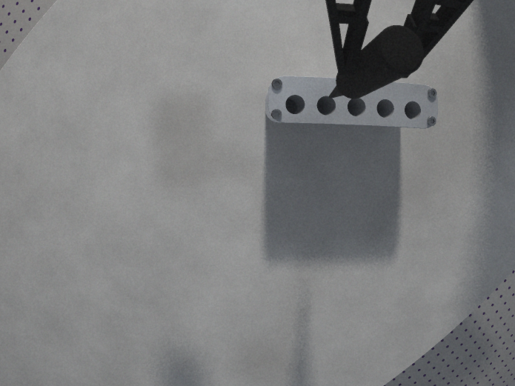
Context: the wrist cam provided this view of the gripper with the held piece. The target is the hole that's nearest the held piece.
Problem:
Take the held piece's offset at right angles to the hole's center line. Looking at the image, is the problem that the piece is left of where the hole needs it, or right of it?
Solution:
It's left of it.
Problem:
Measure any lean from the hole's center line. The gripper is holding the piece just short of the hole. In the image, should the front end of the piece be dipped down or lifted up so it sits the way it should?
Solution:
up
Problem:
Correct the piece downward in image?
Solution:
Yes
